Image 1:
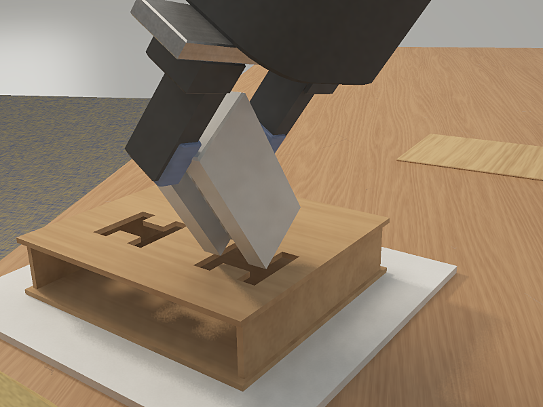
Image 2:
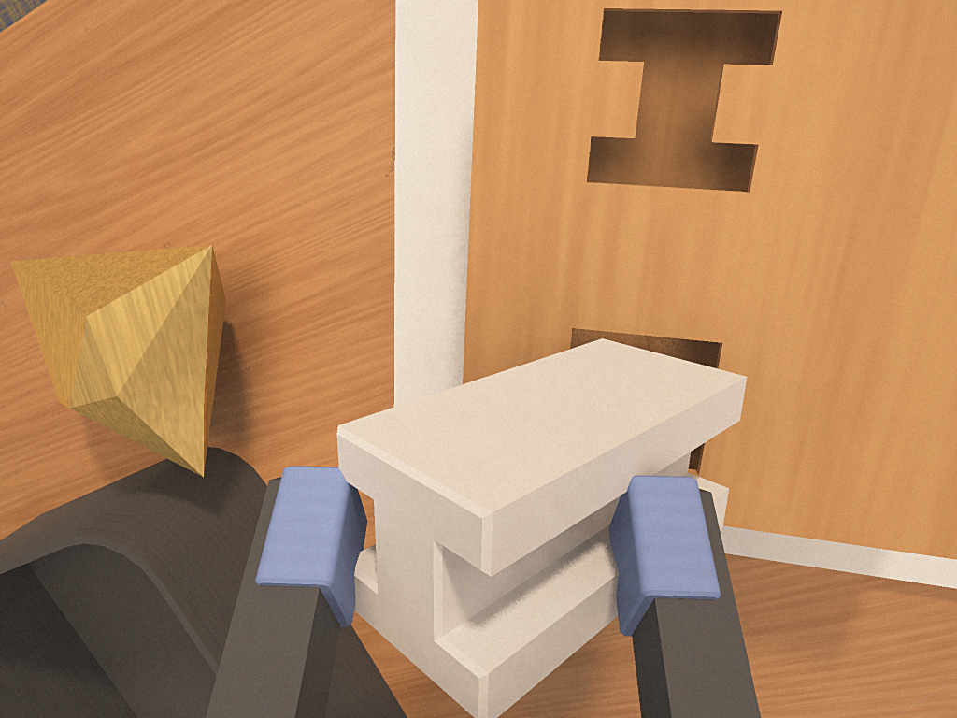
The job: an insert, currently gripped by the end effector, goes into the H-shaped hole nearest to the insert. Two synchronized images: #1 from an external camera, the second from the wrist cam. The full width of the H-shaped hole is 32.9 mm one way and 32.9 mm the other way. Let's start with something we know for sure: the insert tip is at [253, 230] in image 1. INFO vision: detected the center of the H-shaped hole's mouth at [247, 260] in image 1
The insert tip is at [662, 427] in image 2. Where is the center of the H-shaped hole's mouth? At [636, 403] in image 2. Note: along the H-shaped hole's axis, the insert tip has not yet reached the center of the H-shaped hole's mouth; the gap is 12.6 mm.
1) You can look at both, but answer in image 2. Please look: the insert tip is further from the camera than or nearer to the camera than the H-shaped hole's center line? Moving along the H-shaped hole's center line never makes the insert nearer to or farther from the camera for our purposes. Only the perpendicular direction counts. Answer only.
Further
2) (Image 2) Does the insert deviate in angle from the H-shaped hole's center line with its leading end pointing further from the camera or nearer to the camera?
Further
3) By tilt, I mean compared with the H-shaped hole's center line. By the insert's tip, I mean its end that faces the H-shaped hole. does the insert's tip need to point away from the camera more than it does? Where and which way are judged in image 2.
no
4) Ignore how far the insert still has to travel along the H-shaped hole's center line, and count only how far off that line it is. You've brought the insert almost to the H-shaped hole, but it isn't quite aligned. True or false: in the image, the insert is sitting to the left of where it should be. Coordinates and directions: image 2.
False
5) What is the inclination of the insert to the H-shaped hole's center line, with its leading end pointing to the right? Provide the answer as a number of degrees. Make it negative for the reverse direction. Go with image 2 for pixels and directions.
34
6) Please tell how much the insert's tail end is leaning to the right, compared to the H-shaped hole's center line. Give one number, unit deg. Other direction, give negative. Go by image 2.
-34
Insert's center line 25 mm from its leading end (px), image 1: [231, 195]
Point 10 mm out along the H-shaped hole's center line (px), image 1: [246, 239]
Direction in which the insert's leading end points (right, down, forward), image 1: [0.32, 0.60, 0.73]
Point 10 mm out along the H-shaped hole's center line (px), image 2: [638, 420]
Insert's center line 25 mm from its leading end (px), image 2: [592, 465]
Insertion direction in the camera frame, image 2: [0.20, -0.31, 0.93]
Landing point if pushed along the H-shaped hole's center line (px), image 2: [658, 405]
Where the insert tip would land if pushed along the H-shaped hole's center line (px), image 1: [253, 256]
